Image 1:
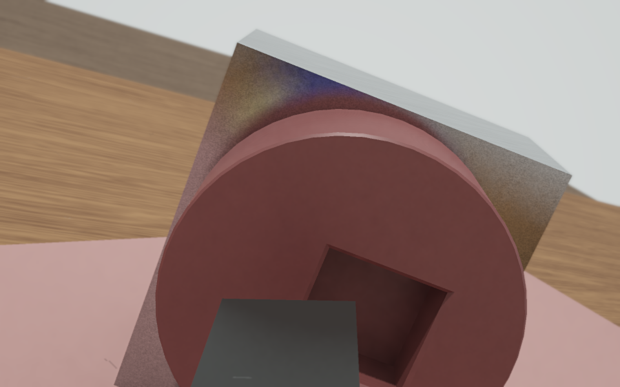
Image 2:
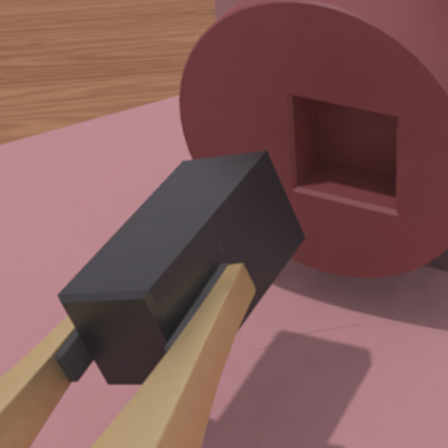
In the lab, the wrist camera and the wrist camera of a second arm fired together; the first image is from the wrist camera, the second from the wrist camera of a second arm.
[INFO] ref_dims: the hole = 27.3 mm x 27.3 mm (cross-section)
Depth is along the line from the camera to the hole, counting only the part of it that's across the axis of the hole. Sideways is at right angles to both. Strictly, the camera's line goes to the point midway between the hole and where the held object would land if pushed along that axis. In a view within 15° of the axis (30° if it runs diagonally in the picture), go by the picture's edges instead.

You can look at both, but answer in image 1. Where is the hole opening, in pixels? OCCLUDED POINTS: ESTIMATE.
(364, 326)

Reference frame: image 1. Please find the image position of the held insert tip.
(289, 356)

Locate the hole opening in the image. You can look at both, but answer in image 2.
(343, 155)

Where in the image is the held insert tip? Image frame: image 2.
(246, 196)

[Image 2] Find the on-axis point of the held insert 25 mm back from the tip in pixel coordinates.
(195, 258)

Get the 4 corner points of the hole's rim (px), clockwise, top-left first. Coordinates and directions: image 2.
(290, 97), (395, 119), (394, 212), (295, 188)

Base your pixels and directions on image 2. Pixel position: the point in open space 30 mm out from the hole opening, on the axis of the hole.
(291, 224)

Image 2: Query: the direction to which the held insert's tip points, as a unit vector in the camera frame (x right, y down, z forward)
[0.37, -0.56, 0.74]

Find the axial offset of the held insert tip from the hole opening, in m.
0.0223

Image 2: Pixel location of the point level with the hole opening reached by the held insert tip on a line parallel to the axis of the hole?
(286, 147)

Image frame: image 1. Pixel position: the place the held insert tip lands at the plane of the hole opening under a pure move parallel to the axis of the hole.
(295, 307)

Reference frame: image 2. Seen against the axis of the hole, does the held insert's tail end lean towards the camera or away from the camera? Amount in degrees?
0.0 deg

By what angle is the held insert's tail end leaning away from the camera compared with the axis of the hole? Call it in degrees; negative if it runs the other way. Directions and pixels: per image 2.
0.0

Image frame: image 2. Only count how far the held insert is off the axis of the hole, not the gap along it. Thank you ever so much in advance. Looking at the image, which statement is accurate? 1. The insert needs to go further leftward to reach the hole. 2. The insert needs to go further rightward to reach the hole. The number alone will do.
2

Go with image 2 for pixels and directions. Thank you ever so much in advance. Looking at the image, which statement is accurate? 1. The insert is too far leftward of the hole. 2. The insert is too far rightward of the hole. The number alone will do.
1

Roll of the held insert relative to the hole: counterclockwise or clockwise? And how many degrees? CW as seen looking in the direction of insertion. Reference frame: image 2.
20.9 deg counterclockwise

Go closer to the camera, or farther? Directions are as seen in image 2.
Closer.

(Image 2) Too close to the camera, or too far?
Too far.

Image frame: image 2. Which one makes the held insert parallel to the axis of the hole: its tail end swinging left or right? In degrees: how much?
0.0 deg
